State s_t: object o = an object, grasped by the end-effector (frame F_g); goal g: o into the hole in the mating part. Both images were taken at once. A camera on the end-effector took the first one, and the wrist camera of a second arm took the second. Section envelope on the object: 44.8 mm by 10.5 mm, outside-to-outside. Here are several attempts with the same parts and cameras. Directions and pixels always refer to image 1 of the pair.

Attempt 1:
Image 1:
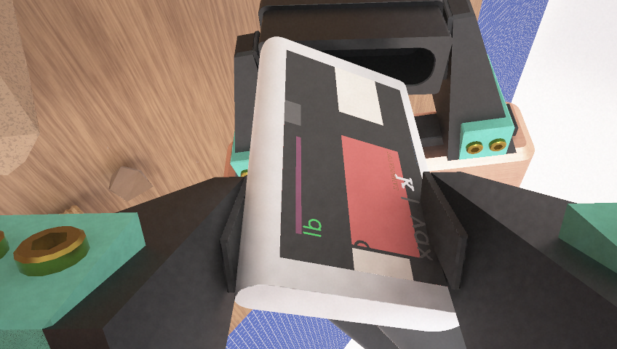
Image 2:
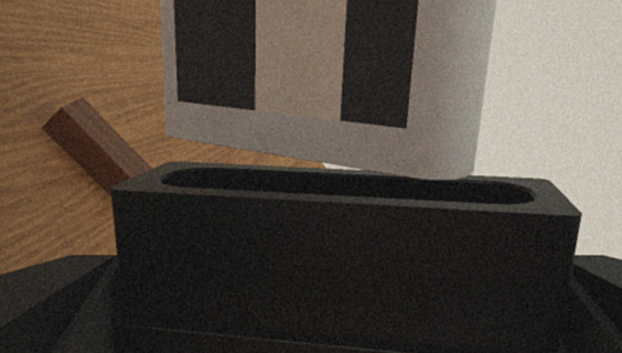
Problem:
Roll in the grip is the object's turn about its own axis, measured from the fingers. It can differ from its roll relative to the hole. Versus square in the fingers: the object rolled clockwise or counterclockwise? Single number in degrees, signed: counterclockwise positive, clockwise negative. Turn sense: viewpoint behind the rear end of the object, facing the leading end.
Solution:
-25.3
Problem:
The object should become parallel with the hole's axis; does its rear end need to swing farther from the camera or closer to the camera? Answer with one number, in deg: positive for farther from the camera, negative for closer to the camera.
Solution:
-0.6
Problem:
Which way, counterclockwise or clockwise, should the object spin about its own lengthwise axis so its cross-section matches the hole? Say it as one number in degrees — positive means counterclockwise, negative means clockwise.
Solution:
25.3
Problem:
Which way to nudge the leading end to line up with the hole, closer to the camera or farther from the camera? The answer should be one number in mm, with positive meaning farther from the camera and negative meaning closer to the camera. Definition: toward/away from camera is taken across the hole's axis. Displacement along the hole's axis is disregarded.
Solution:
1.7

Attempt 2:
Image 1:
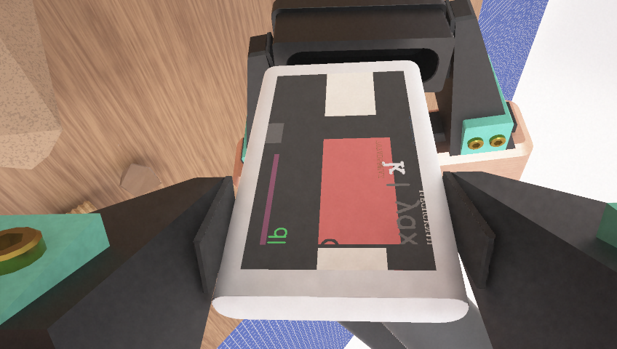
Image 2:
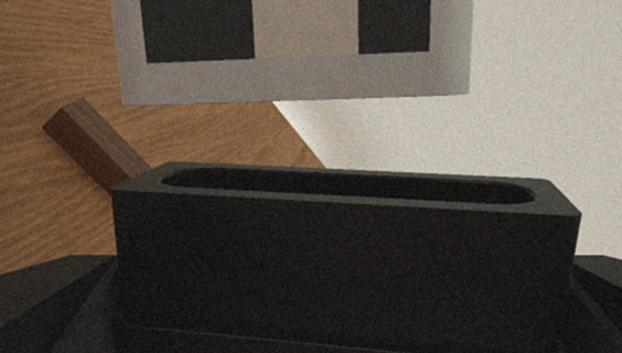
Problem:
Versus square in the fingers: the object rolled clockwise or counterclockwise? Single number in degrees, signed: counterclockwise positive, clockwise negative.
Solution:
3.1
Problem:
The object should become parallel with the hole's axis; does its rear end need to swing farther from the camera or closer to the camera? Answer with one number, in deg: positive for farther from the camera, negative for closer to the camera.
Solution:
1.8
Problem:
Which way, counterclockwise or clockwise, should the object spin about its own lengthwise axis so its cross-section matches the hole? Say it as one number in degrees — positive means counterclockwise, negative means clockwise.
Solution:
-3.1
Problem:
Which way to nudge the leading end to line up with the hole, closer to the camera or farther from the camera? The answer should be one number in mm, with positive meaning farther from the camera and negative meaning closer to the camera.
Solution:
4.7
